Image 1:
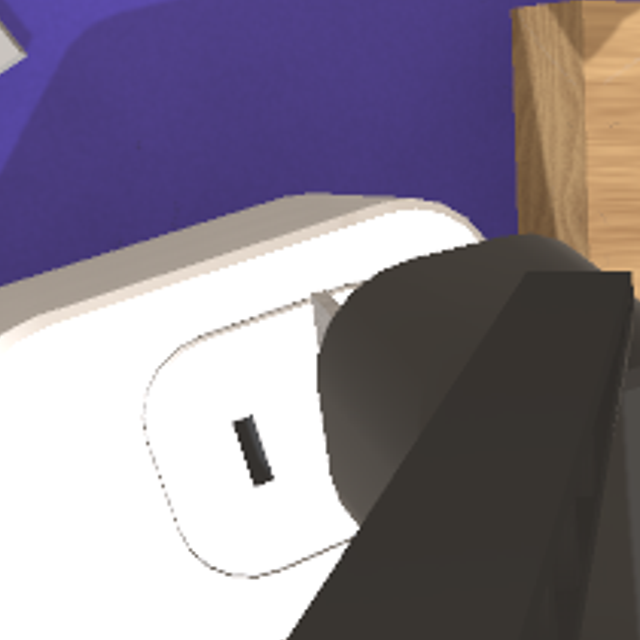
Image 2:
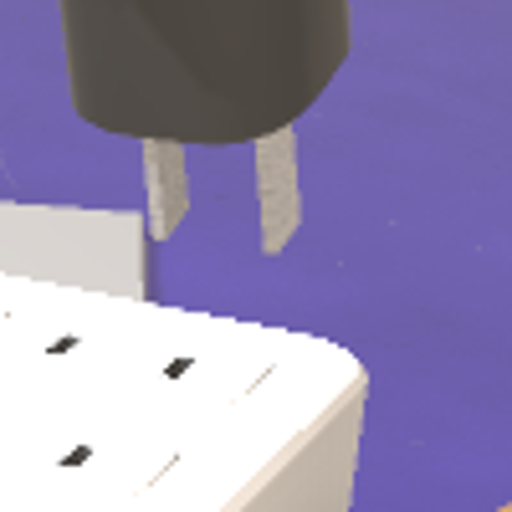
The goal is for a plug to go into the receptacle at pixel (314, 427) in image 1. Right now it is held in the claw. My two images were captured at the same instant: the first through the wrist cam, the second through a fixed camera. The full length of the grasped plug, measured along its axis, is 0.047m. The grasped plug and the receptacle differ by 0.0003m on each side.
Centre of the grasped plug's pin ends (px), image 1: [386, 303]
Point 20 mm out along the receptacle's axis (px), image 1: [399, 454]
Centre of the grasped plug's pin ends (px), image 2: [226, 233]
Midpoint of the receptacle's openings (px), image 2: [120, 356]
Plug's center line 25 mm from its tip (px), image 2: [206, 18]
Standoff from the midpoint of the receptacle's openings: 11.3 mm
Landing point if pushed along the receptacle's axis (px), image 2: [213, 337]
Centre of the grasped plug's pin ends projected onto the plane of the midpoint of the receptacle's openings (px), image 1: [339, 296]
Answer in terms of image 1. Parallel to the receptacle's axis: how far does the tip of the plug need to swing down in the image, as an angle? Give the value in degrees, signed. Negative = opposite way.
18
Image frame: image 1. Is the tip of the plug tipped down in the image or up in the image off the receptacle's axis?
Up
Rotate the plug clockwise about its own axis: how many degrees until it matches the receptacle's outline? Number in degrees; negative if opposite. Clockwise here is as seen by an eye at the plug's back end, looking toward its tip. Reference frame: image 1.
-4
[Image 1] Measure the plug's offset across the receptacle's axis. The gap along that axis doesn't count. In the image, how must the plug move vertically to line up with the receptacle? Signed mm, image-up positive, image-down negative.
-13.1 mm
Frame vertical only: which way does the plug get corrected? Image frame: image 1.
Toward the bottom
